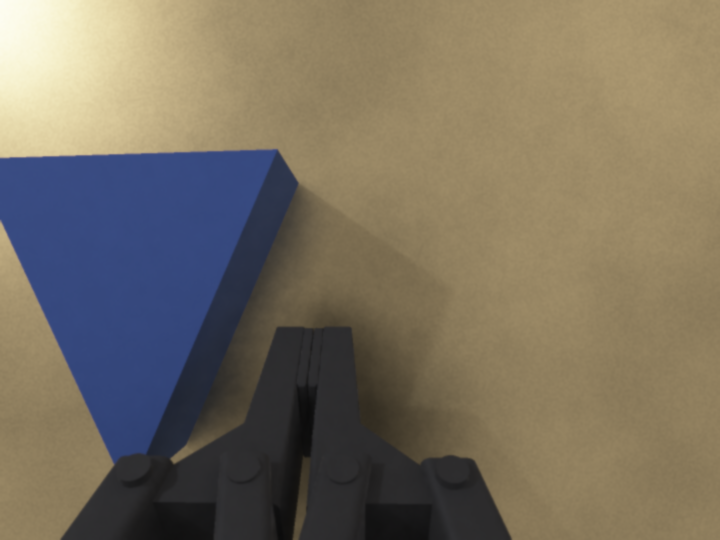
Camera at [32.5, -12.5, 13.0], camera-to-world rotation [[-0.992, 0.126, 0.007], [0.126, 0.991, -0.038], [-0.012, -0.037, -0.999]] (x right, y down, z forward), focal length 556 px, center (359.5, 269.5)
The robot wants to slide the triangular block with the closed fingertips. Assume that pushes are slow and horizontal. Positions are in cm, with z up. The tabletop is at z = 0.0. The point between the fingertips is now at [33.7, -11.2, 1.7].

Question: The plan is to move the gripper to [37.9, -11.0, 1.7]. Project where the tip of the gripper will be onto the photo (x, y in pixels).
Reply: [109, 398]

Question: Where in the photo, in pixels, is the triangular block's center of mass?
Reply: [158, 269]

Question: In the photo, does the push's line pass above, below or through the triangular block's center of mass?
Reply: Below it

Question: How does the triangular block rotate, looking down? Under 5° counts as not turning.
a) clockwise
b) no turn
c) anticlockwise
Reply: a

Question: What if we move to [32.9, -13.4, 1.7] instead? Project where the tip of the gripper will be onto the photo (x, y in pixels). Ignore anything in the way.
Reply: [340, 250]
